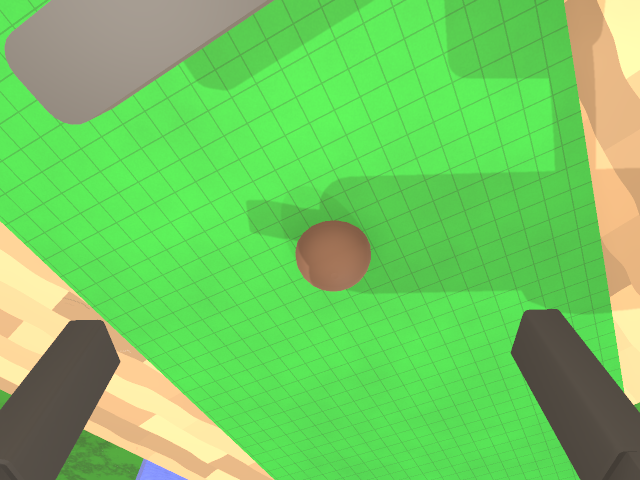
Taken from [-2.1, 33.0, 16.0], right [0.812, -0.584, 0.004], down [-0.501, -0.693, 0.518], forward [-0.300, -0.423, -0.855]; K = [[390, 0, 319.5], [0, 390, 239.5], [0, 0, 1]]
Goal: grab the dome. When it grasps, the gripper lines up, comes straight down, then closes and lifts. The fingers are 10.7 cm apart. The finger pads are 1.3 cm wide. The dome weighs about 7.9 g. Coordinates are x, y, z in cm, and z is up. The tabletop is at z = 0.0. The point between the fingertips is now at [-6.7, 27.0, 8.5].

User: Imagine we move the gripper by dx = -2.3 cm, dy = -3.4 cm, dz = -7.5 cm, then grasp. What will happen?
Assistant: It slips out of the fingers as they lift.

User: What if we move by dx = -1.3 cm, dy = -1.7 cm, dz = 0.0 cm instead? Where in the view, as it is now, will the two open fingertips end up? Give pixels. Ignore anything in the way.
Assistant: [131, 392] and [495, 384]

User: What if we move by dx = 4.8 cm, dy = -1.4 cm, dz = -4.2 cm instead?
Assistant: [295, 213] and [616, 204]

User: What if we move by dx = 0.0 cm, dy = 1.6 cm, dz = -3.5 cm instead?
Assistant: [121, 232] and [450, 224]

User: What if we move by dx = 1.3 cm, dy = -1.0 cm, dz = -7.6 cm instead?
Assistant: [230, 212] and [478, 206]

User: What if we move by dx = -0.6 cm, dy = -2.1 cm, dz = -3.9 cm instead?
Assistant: [194, 304] and [475, 297]

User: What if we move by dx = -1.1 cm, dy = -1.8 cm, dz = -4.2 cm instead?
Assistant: [179, 300] and [456, 293]

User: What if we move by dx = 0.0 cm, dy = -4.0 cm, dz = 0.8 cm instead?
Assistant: [212, 440] and [578, 433]
